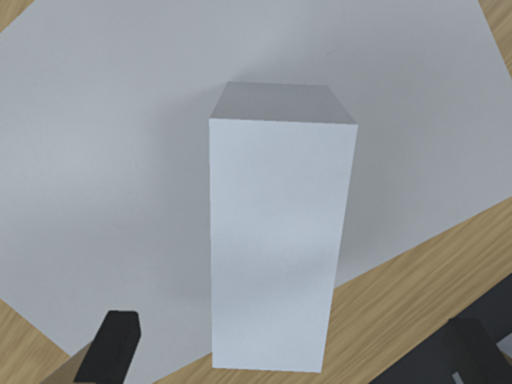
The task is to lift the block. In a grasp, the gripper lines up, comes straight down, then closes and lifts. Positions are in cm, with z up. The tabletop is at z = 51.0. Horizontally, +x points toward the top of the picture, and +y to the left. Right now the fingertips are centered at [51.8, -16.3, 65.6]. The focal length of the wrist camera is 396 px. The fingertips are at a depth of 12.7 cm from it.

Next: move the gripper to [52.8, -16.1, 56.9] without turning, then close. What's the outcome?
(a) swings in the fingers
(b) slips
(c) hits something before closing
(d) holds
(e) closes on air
d
